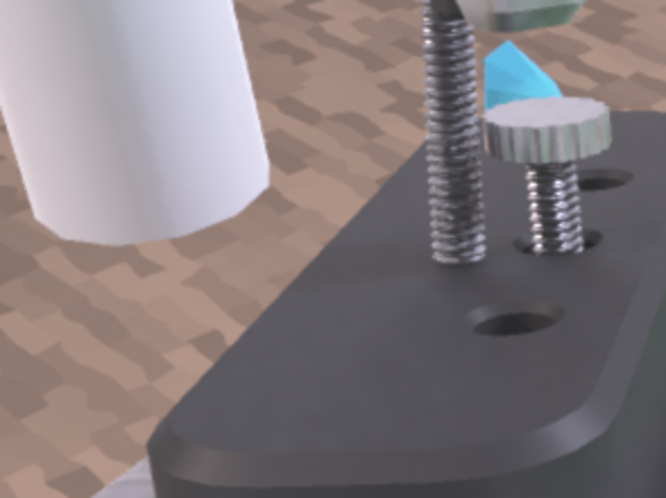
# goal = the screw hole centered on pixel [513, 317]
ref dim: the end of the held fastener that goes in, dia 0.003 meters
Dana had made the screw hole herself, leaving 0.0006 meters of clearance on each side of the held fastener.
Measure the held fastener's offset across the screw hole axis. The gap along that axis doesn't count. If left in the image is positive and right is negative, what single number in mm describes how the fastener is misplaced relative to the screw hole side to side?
+2.5 mm
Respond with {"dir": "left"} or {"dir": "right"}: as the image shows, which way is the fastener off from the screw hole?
{"dir": "left"}
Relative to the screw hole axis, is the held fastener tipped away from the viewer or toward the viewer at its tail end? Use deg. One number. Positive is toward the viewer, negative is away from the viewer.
0
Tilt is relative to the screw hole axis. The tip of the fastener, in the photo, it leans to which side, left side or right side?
left
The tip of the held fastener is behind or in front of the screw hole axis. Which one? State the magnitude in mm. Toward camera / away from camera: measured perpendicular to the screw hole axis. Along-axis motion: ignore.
10.4 mm behind
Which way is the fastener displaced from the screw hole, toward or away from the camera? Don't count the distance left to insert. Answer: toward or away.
away
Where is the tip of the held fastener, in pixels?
(459, 258)
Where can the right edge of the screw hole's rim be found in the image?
(554, 313)
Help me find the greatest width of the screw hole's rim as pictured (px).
83
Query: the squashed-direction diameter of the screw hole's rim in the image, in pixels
27
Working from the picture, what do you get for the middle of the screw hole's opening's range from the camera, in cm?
10.2 cm
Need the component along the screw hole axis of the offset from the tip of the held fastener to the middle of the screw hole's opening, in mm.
0.2
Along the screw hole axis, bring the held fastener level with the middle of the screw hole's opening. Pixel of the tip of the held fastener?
(459, 261)
